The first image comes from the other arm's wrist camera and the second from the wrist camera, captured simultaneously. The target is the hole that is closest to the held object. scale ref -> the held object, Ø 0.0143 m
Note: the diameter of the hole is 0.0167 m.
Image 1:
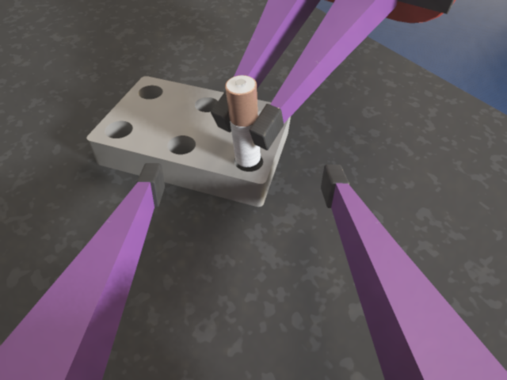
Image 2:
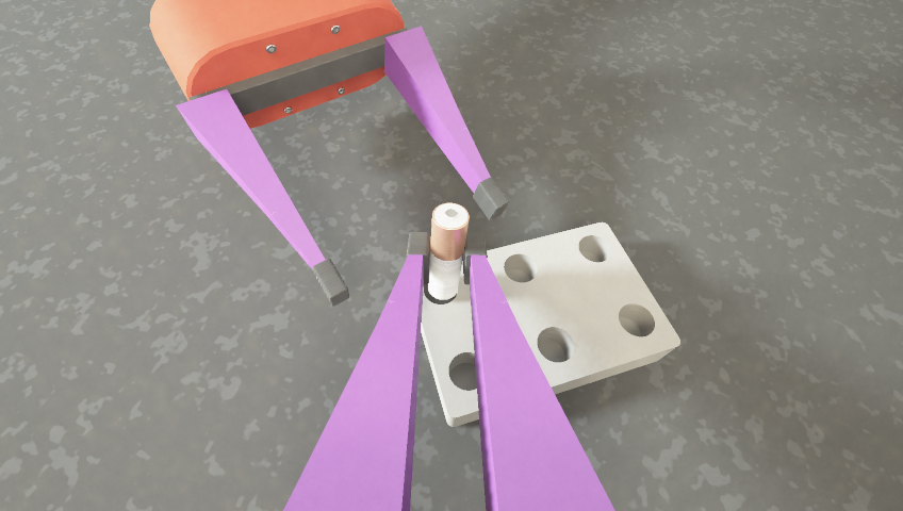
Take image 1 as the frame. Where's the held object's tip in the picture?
[247, 157]

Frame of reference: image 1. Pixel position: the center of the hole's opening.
[248, 161]

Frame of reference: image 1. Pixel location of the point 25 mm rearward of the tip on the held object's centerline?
[244, 125]

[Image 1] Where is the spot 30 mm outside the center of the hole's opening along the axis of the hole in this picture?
[251, 119]

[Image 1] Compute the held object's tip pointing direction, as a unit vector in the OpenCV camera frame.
[0.06, 0.61, 0.79]

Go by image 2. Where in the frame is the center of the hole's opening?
[440, 288]

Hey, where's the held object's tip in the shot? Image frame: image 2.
[442, 287]

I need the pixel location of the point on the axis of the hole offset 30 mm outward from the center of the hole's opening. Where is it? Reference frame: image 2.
[440, 255]

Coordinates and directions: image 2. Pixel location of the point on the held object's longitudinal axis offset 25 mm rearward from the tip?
[446, 255]

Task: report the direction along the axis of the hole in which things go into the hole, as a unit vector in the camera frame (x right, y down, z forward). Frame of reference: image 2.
[-0.02, 0.54, 0.84]

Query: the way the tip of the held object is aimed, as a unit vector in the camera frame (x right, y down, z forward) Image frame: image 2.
[-0.08, 0.61, 0.79]

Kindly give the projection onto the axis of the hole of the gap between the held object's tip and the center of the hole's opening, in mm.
1.9 mm

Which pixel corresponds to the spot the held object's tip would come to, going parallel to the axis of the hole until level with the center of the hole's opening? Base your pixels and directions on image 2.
[442, 289]

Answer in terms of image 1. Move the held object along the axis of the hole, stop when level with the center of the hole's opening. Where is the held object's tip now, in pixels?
[247, 160]

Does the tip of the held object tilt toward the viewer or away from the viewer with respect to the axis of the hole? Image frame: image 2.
Toward

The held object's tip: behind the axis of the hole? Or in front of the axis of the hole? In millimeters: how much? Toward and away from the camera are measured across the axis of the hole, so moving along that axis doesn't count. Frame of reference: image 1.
Behind, 0.8 mm
